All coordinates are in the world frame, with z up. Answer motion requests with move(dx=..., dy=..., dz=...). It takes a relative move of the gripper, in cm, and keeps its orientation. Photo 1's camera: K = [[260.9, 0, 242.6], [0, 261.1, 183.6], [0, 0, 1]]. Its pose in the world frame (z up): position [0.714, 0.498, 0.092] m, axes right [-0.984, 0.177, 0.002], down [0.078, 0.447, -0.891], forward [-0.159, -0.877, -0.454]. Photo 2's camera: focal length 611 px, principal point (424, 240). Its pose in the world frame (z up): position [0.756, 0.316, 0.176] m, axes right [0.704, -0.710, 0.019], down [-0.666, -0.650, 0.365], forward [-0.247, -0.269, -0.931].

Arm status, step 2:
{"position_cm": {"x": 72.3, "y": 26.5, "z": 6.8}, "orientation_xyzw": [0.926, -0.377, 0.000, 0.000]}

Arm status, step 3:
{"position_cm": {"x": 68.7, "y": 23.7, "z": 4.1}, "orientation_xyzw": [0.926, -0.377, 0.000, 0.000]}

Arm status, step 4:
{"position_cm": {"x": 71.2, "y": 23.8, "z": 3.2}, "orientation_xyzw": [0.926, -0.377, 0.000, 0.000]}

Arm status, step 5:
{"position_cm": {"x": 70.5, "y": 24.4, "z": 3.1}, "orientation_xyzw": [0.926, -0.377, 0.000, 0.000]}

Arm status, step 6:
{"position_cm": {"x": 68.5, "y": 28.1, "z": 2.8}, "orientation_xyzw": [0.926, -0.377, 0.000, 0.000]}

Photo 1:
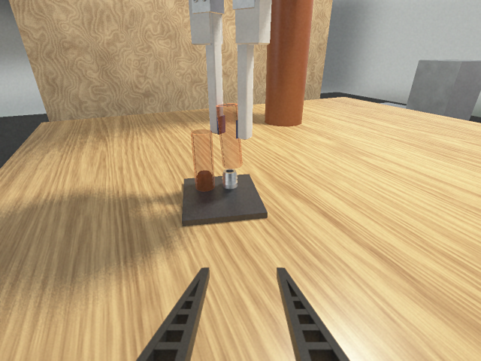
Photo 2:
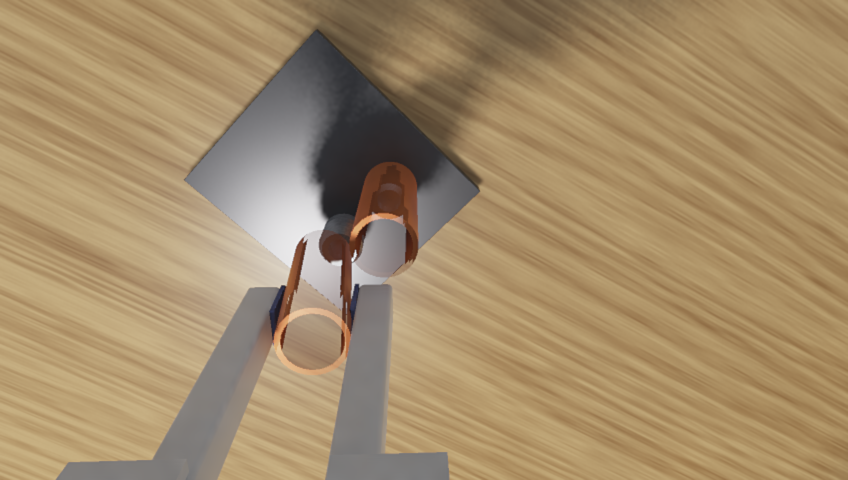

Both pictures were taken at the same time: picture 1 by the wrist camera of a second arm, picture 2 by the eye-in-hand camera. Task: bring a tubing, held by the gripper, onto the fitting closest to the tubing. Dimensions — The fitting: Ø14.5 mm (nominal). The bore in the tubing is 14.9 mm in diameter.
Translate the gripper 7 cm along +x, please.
move(dx=7.0, dy=0.0, dz=0.0)
